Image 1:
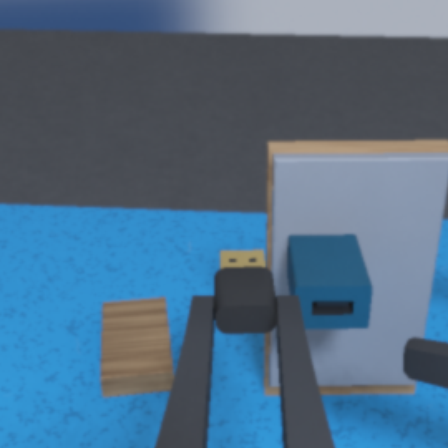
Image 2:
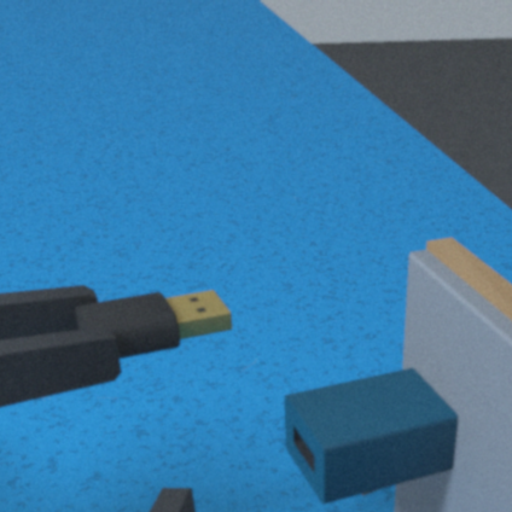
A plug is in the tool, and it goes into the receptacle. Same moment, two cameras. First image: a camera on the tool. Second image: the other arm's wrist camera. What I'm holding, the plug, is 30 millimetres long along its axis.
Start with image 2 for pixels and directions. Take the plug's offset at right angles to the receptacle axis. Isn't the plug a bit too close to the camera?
No

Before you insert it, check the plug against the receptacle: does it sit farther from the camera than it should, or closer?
Farther

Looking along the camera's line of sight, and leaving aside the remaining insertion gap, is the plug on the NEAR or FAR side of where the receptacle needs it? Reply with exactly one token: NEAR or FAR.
FAR

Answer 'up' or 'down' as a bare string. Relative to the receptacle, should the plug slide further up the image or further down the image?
down

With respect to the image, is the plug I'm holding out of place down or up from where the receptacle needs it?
up

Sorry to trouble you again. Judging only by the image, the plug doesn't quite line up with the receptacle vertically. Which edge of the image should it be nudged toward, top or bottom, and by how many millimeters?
Bottom, 33.8 mm
